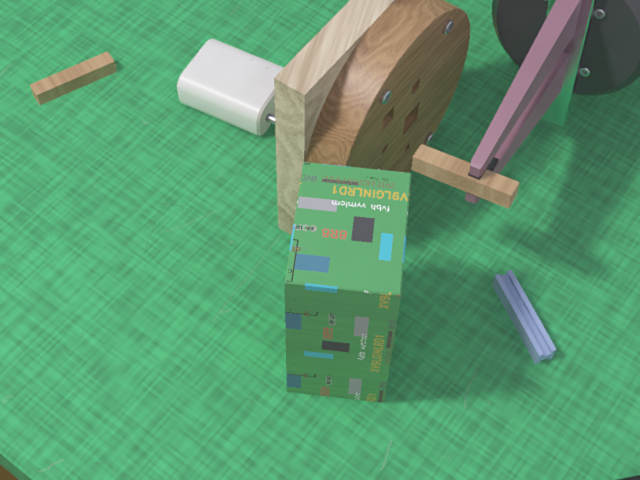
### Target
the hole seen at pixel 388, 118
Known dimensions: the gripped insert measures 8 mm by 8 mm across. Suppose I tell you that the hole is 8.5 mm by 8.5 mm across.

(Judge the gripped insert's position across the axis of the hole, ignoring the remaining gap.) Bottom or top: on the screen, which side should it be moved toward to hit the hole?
top

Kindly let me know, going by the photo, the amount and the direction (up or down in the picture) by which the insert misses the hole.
Down, 8.3 mm

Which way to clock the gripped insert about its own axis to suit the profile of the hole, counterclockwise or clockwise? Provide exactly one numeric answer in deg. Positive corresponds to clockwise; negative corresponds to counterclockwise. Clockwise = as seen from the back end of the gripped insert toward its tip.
-4

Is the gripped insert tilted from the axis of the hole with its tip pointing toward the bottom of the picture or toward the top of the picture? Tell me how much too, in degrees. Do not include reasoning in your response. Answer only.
7° down

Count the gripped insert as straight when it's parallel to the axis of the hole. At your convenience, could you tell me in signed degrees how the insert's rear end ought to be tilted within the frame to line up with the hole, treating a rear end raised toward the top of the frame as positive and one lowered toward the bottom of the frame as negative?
-7°

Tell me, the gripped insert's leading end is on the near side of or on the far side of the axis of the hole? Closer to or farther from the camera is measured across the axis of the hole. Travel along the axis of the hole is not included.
near side

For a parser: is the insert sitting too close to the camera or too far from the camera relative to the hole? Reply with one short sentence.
It is too close to the camera.
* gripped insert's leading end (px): (416, 156)
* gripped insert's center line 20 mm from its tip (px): (460, 174)
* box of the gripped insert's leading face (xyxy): [411, 143, 421, 169]
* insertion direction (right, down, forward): [-0.81, -0.49, 0.30]
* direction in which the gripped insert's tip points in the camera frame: [-0.87, -0.38, 0.31]
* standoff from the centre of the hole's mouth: 20.3 mm
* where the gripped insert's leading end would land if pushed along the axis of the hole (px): (374, 133)
